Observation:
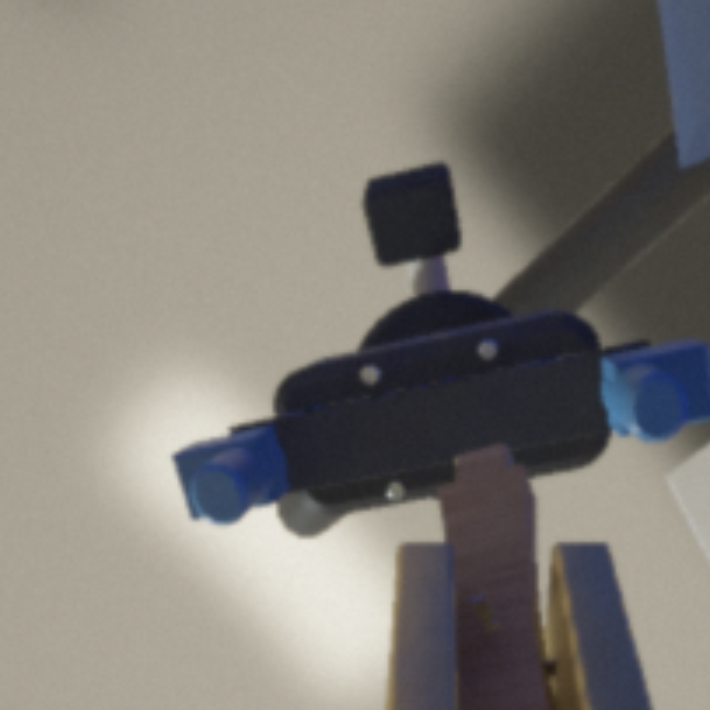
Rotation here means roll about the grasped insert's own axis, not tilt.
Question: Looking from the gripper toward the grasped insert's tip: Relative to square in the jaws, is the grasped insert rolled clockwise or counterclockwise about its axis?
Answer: counterclockwise

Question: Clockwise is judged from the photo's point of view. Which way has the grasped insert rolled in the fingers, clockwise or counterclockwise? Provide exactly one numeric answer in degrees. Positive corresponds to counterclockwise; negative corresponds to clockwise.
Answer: 19

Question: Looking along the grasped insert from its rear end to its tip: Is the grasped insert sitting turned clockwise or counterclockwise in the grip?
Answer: counterclockwise

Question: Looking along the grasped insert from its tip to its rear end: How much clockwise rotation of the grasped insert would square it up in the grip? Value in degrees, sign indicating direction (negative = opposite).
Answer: -19
